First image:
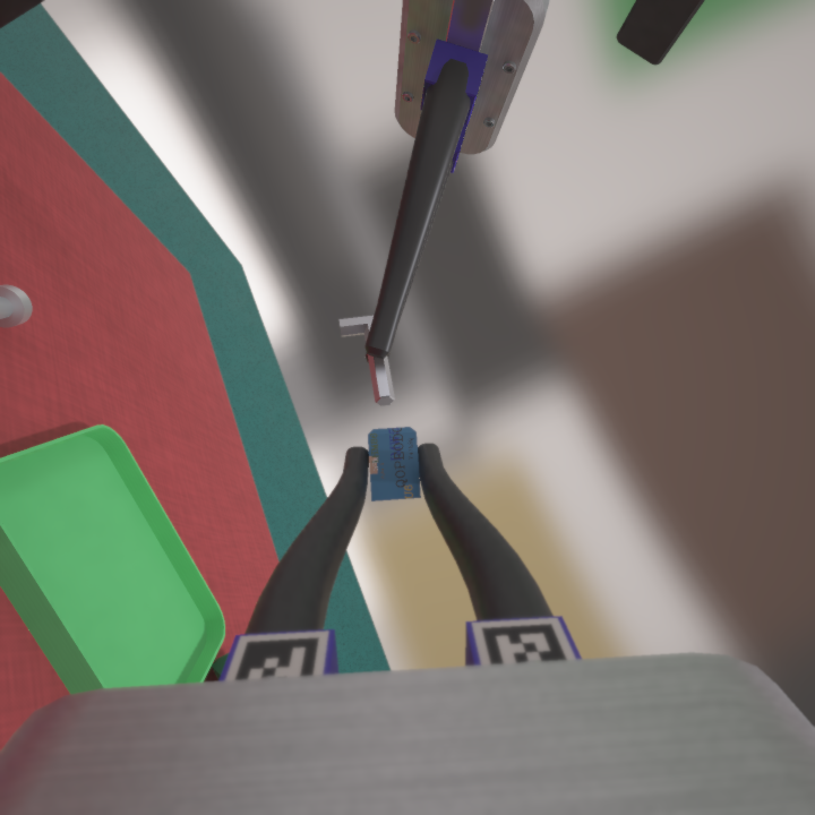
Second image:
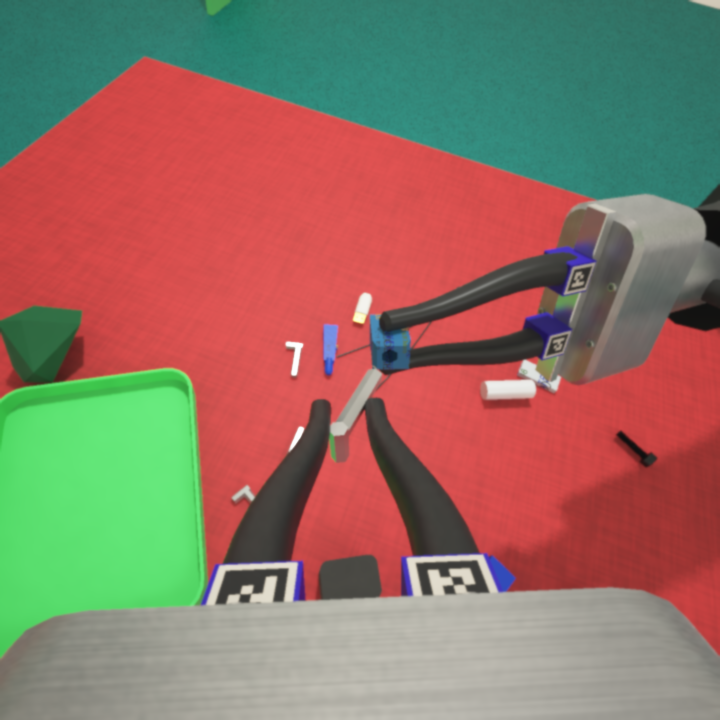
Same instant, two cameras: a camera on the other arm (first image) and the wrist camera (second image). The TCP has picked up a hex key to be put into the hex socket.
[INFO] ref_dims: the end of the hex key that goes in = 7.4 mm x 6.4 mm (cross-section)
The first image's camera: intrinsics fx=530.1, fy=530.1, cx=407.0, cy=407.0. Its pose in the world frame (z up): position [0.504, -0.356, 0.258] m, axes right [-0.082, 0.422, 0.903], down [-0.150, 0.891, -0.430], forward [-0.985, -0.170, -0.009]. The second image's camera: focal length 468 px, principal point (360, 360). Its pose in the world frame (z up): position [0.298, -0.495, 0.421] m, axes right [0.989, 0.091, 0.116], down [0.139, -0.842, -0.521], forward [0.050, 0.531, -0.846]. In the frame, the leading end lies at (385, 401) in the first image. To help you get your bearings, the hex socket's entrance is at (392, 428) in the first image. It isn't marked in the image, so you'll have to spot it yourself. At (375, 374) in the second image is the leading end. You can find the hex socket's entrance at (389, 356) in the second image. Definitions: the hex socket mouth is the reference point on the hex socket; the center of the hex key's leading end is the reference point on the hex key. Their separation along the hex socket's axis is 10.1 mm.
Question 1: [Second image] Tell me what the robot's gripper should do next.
Swing the hex key's tail end 27 degrees to the right, pivoting on its leading end. Shift the hex key 7.1 mm to the right and 0.8 mm nearer to the camera. Then slide it straight in.
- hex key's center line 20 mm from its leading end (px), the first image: (377, 357)
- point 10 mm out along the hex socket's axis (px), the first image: (390, 399)
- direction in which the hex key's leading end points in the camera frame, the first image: [0.16, 0.85, -0.50]
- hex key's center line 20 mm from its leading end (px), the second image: (356, 405)
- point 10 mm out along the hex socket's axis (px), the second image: (391, 370)
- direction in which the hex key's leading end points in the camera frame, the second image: [0.40, -0.61, 0.68]
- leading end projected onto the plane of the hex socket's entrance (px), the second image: (374, 359)
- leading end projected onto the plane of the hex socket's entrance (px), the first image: (387, 429)
